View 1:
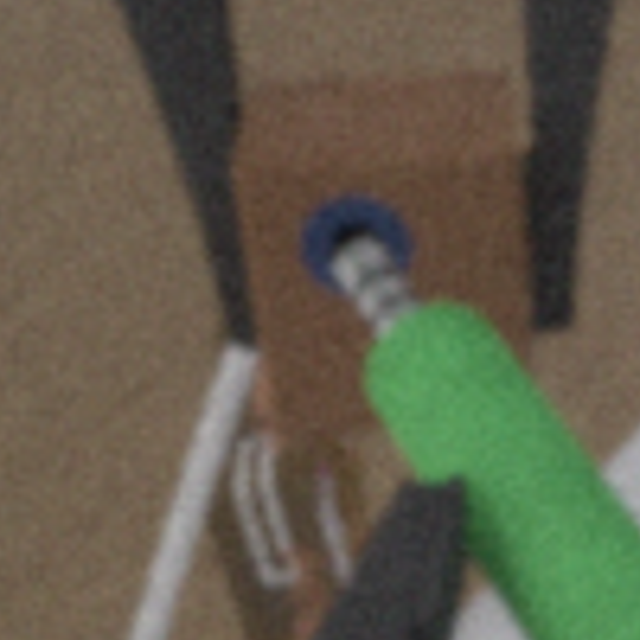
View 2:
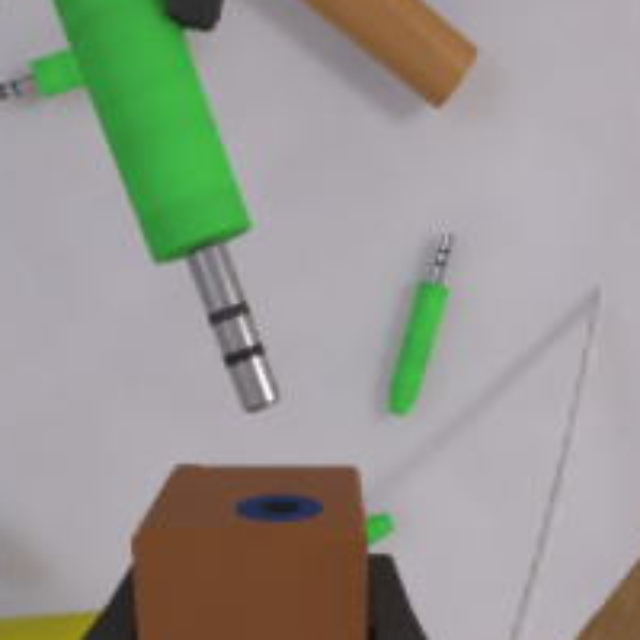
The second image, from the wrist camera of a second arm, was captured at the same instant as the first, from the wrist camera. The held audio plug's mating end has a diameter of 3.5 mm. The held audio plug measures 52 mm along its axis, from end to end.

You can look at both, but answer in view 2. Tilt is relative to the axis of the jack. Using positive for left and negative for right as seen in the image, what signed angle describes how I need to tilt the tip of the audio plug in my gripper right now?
20°
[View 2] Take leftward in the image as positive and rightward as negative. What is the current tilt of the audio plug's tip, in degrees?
-20°
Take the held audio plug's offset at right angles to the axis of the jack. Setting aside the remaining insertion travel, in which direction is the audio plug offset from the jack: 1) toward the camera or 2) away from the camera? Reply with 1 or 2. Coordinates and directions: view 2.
1
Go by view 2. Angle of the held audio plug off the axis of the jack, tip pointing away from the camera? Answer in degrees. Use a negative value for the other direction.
-8
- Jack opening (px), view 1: [356, 247]
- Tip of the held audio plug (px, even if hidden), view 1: [359, 261]
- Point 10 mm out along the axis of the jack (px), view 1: [350, 306]
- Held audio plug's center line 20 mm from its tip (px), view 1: [468, 416]
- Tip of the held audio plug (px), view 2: [263, 408]
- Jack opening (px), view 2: [278, 507]
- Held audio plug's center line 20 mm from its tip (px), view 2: [175, 171]
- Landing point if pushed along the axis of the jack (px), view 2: [265, 518]
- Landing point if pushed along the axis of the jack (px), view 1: [365, 205]
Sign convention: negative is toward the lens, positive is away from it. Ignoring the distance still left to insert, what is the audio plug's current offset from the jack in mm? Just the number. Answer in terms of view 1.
-3
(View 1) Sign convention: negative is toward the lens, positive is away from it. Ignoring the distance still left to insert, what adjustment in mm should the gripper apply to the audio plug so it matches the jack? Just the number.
3
